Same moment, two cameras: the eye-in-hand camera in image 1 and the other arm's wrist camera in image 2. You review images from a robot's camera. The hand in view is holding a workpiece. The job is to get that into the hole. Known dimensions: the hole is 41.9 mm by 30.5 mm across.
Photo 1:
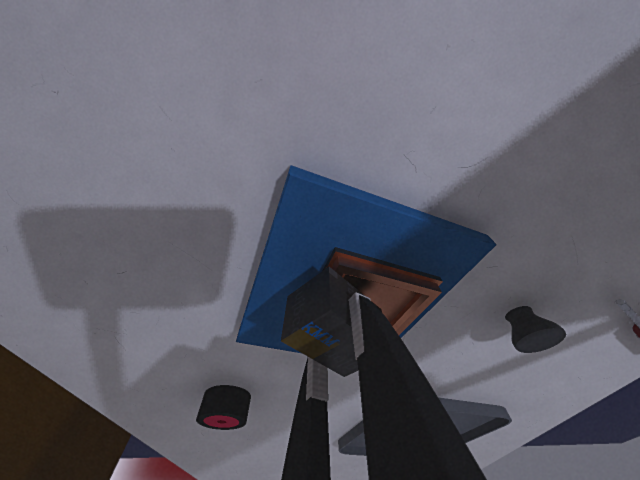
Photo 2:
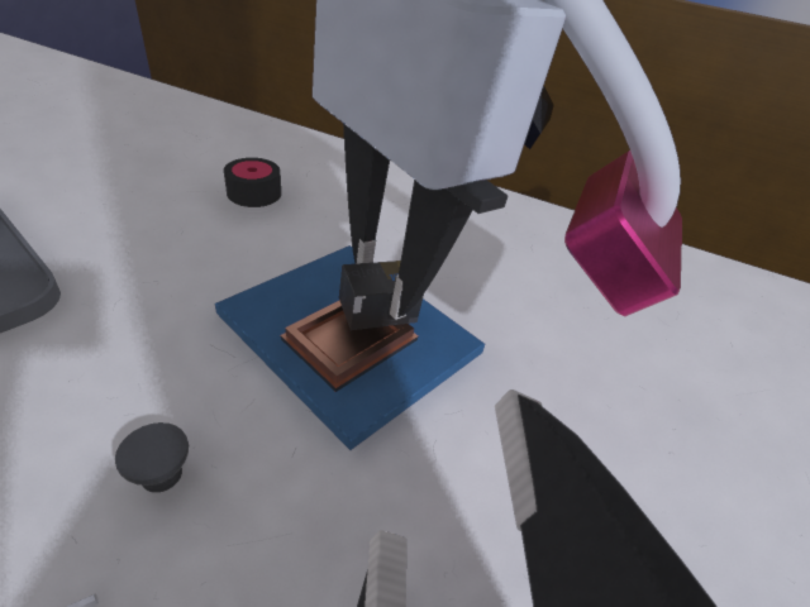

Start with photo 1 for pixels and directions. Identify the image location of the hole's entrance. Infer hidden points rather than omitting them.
(371, 307)
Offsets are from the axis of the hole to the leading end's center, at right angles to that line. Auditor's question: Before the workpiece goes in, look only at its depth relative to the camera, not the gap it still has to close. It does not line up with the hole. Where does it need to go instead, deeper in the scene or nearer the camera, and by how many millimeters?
Deeper in the scene, 9.6 mm
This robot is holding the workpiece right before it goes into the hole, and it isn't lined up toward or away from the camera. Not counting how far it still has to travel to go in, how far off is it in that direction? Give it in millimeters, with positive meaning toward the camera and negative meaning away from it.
+9.6 mm
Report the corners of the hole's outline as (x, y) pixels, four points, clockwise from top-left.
(346, 277), (423, 297), (391, 331), (321, 316)
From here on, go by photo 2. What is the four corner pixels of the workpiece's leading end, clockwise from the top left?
(339, 299), (400, 293), (415, 322), (351, 330)
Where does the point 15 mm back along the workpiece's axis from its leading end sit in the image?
(381, 290)
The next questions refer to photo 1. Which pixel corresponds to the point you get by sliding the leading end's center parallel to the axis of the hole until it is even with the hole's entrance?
(335, 299)
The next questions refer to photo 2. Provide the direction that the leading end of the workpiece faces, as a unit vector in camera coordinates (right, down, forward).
[-0.17, 0.74, 0.65]
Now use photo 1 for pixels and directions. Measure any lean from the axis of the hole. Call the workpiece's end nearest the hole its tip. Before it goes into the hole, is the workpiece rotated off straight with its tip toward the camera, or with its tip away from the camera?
It's rotated with its tip away from the camera.
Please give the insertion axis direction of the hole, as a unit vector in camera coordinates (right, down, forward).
[-0.02, -0.60, 0.80]
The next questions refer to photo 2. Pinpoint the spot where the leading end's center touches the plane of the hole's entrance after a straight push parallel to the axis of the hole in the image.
(377, 312)
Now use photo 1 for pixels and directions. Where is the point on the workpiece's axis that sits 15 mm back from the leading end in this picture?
(337, 328)
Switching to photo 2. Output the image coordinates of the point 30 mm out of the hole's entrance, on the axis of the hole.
(353, 284)
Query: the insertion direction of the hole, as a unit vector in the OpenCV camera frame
[-0.12, 0.74, 0.66]
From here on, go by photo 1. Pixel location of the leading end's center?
(335, 302)
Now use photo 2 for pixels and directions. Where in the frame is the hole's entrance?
(351, 328)
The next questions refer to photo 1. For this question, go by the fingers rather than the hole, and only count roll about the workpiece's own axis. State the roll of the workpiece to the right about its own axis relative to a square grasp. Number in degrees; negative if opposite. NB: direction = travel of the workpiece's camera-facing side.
17
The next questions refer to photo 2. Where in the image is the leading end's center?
(377, 310)
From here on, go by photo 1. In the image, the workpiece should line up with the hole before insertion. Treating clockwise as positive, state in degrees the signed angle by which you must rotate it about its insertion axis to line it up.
-25°
